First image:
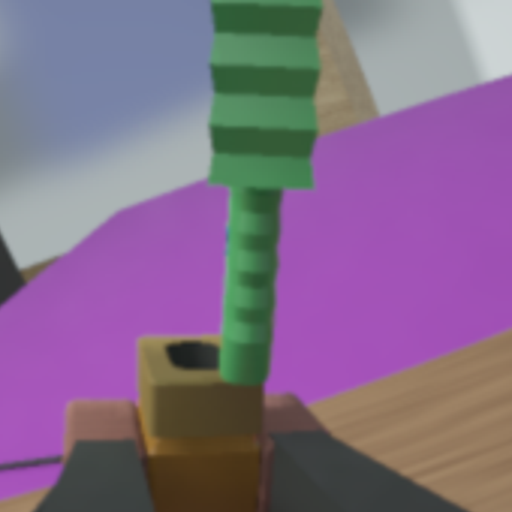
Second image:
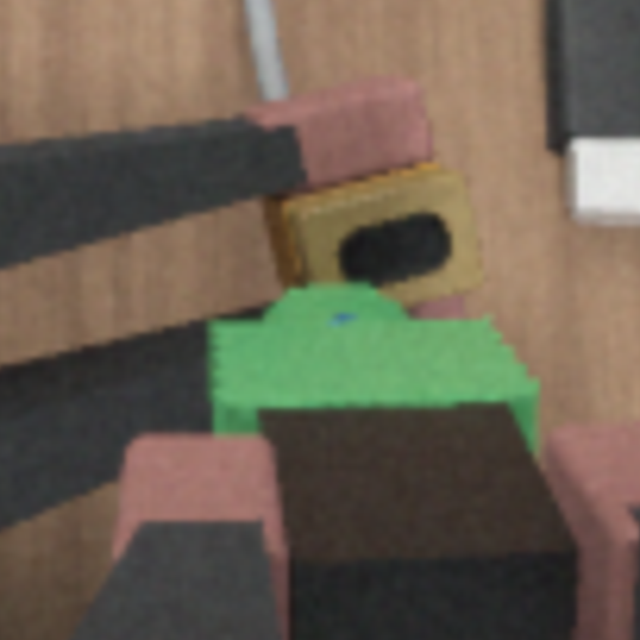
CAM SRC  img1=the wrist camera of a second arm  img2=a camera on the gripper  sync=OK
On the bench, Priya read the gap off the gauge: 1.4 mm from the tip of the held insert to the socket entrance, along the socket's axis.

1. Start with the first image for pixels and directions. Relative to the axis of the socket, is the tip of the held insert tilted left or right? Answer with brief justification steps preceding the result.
Tip at (244, 362)
30 mm back along its center line: (259, 70)
If it were straight, that would be at (249, 71)
The difference has a component of 8.2 px right
At about 10.3 px/mm, that's 8.2 / 10.3 = 0.8 mm
Its rear end leans asin(0.8 / 30) = 2° that way, so its tip points left
Final answer: left

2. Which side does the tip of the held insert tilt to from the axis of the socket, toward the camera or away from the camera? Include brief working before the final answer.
If it were straight, the held insert would be seen about 73° from end-on
It's seen about 64° from end-on
Its rear end leans 73 - 64 = 9° toward the camera, so its tip points away from the camera
Final answer: away

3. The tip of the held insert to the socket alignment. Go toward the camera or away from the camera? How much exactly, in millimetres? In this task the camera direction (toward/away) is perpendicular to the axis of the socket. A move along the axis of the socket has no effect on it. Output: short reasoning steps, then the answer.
The first image: tip at (244, 362), socket at (195, 354)
The second image: tip at (330, 310), socket at (395, 251)
Let g be the gap along the axis, d the offset away from the first image's camera, and s the offset to the right in the first image
s ≈ 5.4 mm
In the first image it looks -0.7 mm out along the axis: 0.96 g + 0.29 d - 0.01 s = -0.7
In the second image it looks -2.4 mm out along the axis: 0.32 g + 0.79 d + 0.52 s = -2.4
Solving: g = 1.5 mm, d = -7.2 mm
Final answer: away, 7.2 mm

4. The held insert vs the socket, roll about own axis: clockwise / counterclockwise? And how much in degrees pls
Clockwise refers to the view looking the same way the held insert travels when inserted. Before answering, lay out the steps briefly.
Across its tip, its midline runs from (221, 361) to (268, 363)
Matched to the socket, that would run from (221, 363) to (267, 361)
So it's rolled about 12° clockwise
Final answer: clockwise, 12°
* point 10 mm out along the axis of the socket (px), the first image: (197, 269)
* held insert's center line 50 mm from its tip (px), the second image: (394, 487)
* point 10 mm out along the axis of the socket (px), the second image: (424, 268)
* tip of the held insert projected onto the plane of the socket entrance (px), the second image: (327, 307)
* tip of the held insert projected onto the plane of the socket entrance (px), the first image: (244, 375)

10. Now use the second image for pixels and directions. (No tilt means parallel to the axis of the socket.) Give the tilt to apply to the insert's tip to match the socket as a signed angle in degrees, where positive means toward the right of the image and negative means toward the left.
-9°
